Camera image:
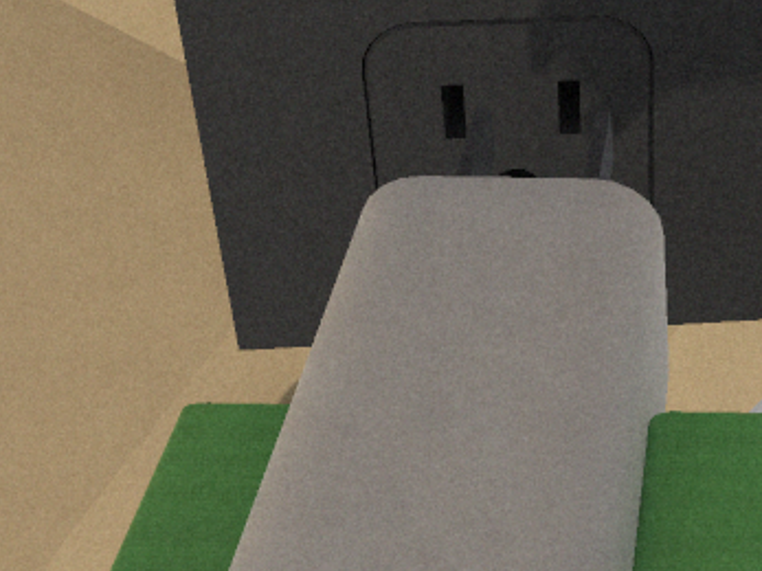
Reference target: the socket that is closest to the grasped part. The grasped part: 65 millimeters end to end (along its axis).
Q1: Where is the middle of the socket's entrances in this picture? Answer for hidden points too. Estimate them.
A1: (514, 147)
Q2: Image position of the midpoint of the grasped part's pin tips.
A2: (549, 169)
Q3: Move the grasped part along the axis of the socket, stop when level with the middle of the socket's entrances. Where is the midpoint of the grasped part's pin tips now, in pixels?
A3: (548, 126)
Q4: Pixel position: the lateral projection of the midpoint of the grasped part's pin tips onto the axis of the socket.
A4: (513, 190)
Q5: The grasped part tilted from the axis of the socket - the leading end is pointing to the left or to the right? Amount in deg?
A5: Right, 8 deg
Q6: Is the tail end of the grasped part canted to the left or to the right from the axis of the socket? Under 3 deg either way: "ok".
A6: Left
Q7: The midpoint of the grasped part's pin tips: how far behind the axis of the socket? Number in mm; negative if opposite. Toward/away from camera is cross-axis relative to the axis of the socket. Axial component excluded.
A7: -2.8
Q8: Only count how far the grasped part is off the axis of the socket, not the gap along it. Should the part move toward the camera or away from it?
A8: away
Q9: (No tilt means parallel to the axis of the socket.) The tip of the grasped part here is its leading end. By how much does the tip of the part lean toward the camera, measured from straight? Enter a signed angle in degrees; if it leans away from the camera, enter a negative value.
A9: 2°
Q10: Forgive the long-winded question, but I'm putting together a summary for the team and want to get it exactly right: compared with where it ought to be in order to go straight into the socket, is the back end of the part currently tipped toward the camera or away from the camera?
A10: Away
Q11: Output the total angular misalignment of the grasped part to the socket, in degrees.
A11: 8 deg
